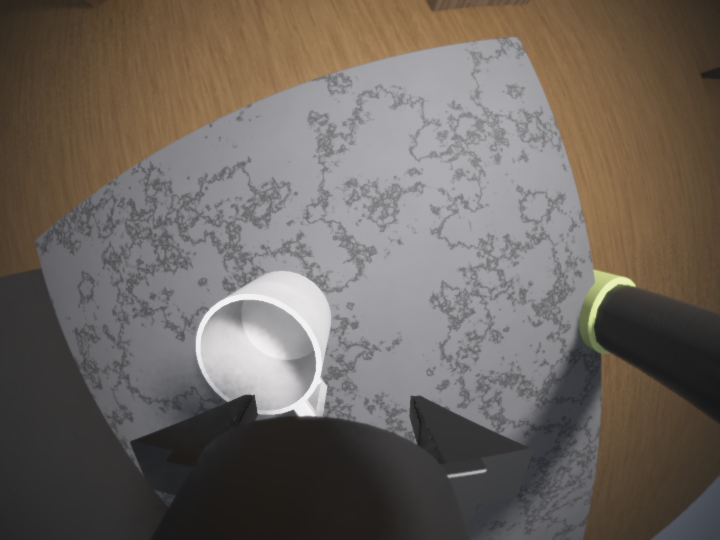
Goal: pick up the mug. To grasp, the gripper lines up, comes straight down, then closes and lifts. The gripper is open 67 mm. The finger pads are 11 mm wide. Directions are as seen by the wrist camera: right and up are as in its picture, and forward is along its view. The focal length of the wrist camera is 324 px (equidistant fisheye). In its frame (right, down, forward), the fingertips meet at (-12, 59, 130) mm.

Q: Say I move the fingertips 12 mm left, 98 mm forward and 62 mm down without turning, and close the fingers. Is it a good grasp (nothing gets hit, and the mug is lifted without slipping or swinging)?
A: No.
